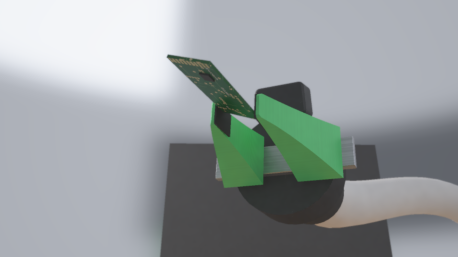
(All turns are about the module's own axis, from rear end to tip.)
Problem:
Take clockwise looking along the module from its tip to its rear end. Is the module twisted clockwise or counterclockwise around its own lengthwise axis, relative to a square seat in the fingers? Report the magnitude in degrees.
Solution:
Clockwise, 21°
